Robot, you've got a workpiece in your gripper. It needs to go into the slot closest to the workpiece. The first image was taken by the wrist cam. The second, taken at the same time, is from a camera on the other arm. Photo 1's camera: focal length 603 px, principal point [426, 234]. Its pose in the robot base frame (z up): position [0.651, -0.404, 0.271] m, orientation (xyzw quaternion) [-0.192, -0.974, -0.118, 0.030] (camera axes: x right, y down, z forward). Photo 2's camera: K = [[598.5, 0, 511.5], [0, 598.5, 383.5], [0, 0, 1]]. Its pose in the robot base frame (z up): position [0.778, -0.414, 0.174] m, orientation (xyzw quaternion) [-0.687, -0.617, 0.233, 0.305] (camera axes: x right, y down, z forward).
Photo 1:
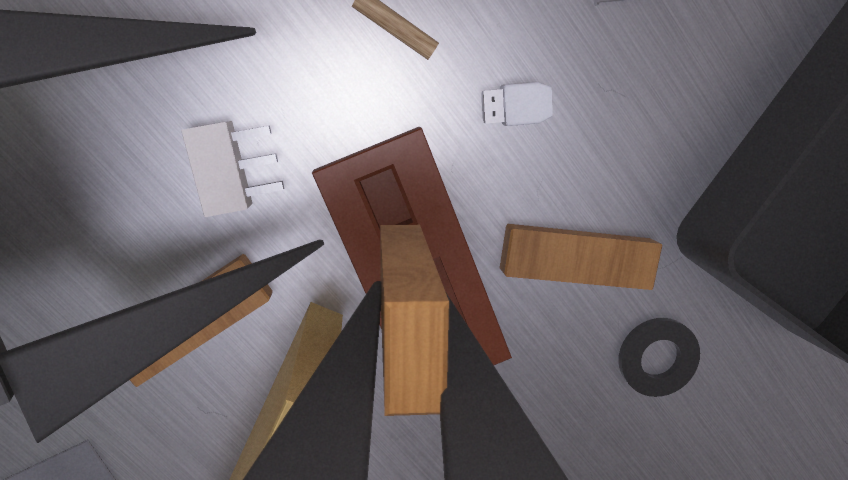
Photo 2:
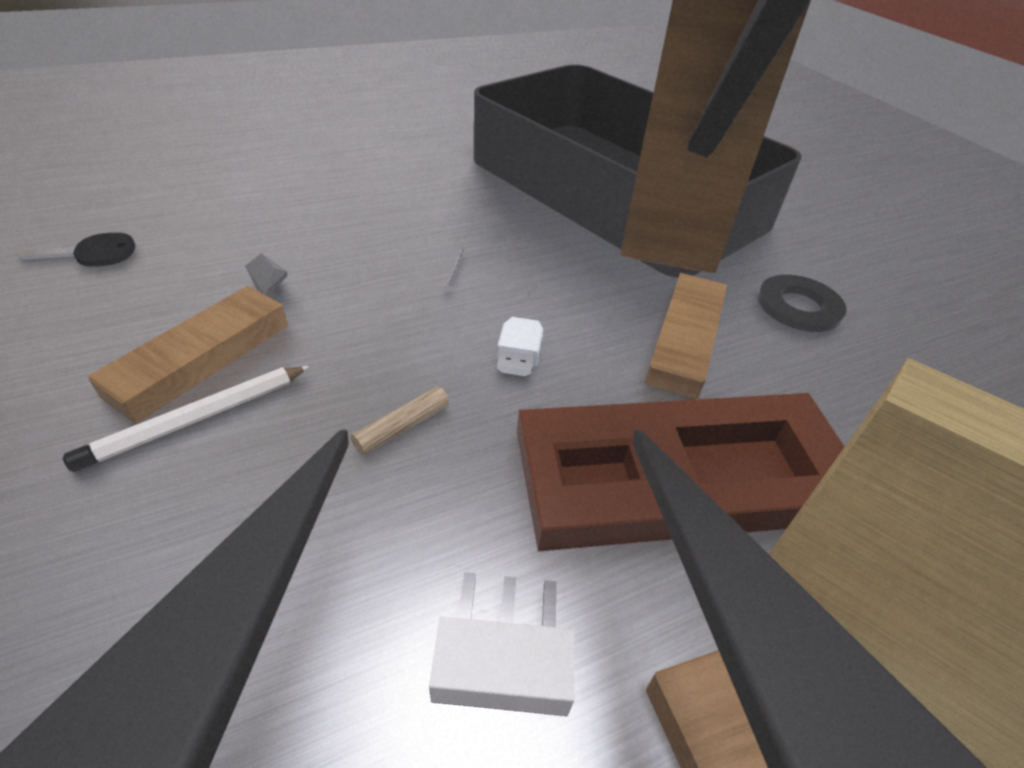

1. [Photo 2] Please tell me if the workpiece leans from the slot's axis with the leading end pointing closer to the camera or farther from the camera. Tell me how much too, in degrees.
1° farther
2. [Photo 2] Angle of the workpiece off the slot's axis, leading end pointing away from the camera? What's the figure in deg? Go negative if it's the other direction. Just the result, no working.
1
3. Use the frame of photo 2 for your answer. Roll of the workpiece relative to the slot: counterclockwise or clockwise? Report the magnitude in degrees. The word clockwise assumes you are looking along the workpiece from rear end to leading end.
23° clockwise
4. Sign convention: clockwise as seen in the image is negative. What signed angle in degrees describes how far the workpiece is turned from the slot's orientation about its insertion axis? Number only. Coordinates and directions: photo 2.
-23
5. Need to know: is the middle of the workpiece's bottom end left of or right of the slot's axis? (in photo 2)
right
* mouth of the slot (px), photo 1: [386, 203]
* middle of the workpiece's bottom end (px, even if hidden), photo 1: [399, 260]
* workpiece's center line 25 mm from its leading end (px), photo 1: [403, 285]
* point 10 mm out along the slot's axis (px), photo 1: [387, 207]
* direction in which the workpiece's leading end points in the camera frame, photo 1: [-0.09, -0.21, 0.97]
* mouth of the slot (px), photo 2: [599, 460]
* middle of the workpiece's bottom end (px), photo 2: [668, 253]
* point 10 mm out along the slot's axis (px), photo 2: [604, 442]
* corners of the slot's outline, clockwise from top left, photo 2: [558, 446], [629, 441], [641, 475], [566, 481]
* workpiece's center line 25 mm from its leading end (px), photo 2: [695, 154]
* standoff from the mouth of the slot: 82 mm
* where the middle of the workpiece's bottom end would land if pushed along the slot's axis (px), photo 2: [610, 461]
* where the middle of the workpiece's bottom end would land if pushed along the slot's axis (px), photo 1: [388, 211]
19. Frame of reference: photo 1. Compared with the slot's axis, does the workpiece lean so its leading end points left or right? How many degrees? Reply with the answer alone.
1° right
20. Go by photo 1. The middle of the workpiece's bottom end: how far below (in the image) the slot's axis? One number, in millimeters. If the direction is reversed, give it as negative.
4
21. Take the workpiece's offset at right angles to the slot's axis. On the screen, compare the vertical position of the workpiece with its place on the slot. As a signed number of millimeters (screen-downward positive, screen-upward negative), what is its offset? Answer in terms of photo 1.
+4 mm
